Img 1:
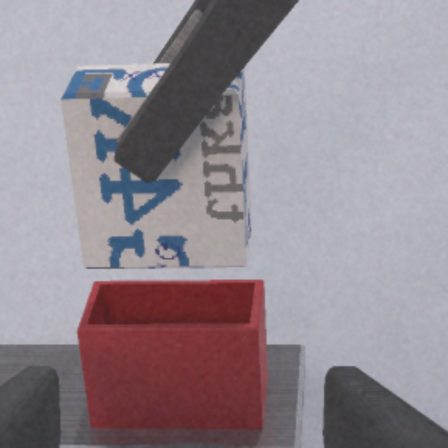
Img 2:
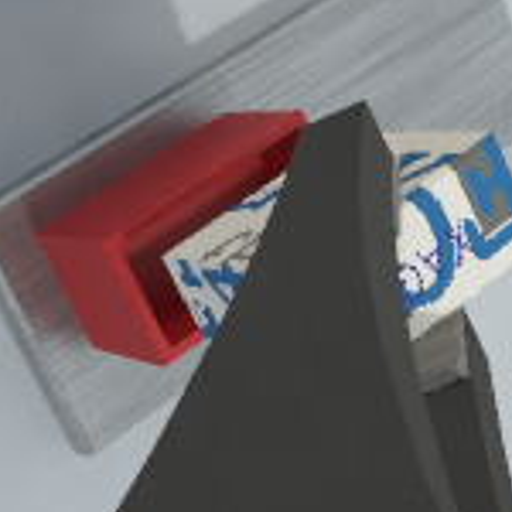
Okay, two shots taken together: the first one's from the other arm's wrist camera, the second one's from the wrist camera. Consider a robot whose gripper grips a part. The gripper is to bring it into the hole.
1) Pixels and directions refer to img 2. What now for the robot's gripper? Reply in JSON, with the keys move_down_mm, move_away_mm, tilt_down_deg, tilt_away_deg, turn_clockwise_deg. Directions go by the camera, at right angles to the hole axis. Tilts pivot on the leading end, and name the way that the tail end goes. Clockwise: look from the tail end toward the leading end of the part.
{"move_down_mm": -0.3, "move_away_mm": 0.1, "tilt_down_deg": 0, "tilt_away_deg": 0, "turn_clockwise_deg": 0}
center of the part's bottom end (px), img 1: (169, 251)
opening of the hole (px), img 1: (172, 303)
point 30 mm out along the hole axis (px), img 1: (158, 140)
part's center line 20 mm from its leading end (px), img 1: (159, 139)
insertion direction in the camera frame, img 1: [0.07, 0.81, 0.58]
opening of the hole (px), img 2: (237, 233)
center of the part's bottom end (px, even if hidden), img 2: (277, 241)
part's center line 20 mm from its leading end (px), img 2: (373, 250)
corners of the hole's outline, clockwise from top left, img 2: (118, 246), (299, 126), (345, 222), (170, 349)
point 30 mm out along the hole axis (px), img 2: (374, 247)
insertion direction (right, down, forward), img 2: [-0.56, 0.12, 0.82]
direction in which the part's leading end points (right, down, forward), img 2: [-0.56, 0.12, 0.82]
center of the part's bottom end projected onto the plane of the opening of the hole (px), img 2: (236, 236)
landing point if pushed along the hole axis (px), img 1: (174, 302)
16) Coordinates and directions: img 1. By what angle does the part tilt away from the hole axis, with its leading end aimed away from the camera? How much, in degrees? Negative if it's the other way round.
0
